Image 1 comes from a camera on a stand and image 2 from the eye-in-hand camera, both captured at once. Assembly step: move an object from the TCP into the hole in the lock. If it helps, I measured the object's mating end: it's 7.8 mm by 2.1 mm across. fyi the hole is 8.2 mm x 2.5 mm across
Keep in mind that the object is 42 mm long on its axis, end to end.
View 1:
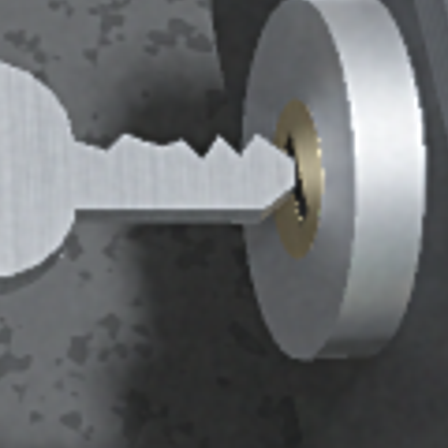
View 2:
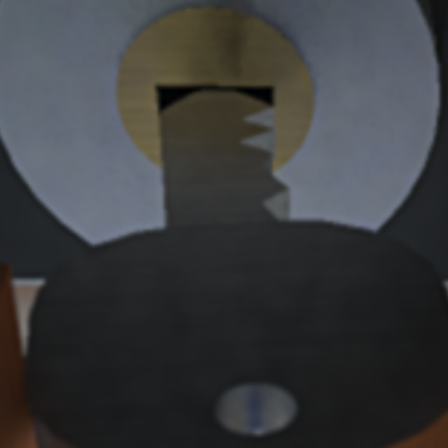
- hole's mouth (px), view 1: (296, 179)
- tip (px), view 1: (292, 178)
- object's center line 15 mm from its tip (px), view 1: (118, 177)
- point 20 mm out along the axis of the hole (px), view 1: (70, 191)
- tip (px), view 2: (215, 104)
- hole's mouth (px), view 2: (215, 101)
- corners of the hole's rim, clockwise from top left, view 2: (155, 84), (273, 85), (274, 117), (158, 116)
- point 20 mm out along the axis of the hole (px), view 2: (196, 270)
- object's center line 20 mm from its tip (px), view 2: (234, 253)
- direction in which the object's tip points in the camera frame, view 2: [-0.14, -0.65, 0.75]
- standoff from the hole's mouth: 0.4 mm
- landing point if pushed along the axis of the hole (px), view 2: (215, 102)
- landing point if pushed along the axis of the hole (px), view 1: (296, 178)
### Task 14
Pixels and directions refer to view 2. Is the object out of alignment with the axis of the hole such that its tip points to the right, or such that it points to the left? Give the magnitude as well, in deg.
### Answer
6° left
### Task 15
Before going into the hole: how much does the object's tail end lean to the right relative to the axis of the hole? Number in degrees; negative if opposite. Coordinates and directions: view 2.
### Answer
6
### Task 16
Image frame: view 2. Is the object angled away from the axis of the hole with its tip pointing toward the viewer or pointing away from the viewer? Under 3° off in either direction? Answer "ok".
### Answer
away
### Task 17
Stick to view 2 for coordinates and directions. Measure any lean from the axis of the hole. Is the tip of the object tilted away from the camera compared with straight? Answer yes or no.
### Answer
yes
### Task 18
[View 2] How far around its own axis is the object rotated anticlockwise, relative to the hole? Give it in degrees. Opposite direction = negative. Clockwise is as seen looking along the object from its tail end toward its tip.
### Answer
0
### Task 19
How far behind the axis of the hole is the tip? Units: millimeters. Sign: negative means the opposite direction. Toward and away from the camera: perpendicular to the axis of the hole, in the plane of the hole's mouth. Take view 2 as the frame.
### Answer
0.1
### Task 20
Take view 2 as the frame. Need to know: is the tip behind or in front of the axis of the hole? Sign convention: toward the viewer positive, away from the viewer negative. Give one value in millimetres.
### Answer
-0.1
